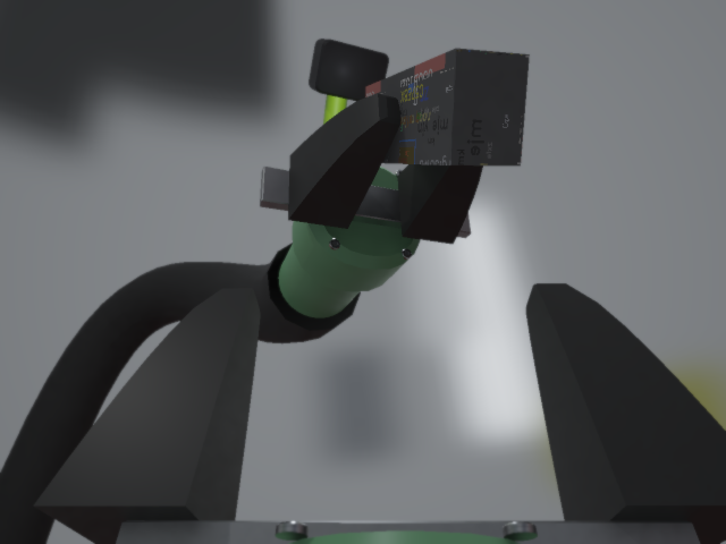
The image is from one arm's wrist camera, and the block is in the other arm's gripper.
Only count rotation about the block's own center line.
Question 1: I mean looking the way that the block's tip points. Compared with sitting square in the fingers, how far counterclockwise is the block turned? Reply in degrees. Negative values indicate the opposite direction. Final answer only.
-10
